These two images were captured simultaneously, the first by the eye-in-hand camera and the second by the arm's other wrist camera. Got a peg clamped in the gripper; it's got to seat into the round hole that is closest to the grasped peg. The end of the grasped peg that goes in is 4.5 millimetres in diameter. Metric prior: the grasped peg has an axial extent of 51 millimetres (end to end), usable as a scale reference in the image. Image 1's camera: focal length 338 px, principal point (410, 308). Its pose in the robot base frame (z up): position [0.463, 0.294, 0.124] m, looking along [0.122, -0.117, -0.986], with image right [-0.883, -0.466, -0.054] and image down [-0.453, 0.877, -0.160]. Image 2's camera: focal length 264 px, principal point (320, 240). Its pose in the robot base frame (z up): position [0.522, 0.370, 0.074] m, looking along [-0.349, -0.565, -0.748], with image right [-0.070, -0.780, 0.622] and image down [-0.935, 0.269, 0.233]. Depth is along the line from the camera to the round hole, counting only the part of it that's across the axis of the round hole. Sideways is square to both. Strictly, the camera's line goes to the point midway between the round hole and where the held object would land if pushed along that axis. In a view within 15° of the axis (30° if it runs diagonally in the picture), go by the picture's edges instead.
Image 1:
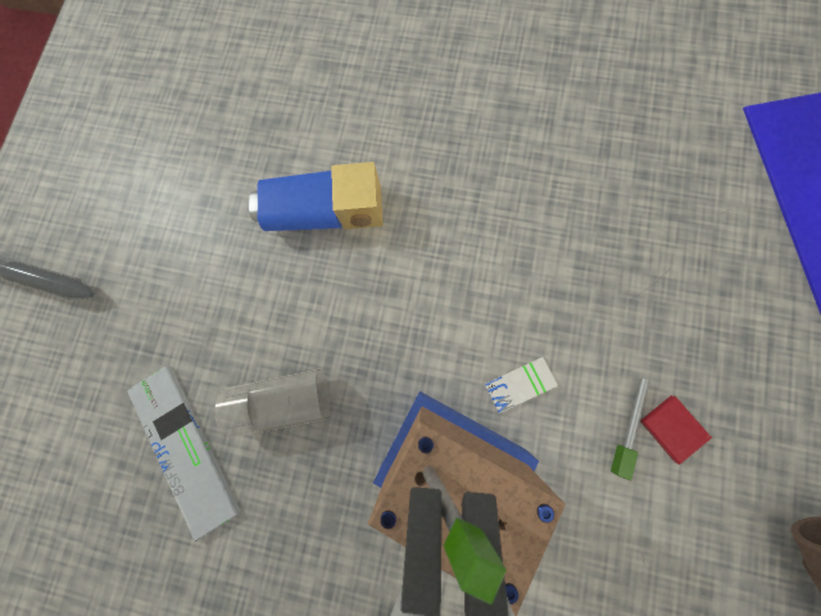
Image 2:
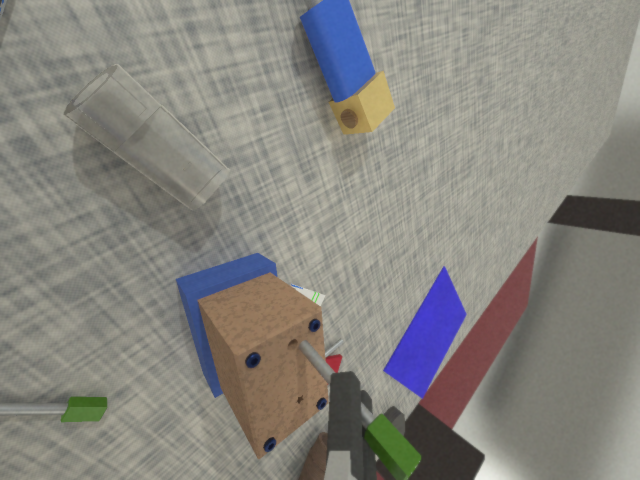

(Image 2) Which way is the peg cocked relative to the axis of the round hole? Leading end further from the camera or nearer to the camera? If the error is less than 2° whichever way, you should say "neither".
nearer
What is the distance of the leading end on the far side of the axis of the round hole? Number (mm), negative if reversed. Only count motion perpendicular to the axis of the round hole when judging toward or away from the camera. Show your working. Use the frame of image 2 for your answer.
Image 2: leading end at (302, 344), round hole at (292, 344)
Image 1: leading end at (429, 472), round hole at (421, 478)
Let g be the gap along the axis, d the offset away from image 2's camera, and s the offset downward in image 2
s ≈ -2.7 mm
In image 2 it looks 3.0 mm out along the axis: 0.75 g + 0.67 d + 0.01 s = 3.0
In image 1 it looks 2.6 mm across the axis (right is positive): 1.0 d + 0.09 s = 2.6
Solving: g = 1.5 mm, d = 2.8 mm
Answer: 2.8
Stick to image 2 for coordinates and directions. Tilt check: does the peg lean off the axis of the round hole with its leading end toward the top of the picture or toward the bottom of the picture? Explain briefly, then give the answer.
Leading end at (302, 344)
50 mm back along its center line: (407, 466)
If it were straight, that would be at (412, 445)
The difference has a component of 19.4 px toward the bottom of the picture
At about 4.03 px/mm, that's 19.4 / 4.03 = 4.8 mm
Its rear end leans asin(4.8 / 50) = 6° that way, so its leading end points toward the top of the picture
Answer: up
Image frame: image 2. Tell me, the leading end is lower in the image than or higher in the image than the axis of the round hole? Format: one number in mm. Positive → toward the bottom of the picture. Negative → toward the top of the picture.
-2.7
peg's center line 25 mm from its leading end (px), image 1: (448, 510)
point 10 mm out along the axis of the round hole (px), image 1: (420, 489)
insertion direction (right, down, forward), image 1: [0.05, 0.16, 0.99]
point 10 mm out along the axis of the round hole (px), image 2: (307, 359)
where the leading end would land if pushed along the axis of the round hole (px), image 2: (300, 342)
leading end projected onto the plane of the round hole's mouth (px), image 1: (429, 470)
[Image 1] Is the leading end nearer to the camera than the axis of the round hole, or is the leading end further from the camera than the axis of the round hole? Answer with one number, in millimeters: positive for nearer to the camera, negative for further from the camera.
2.8
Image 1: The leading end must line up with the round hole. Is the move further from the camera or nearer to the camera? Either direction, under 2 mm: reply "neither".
further
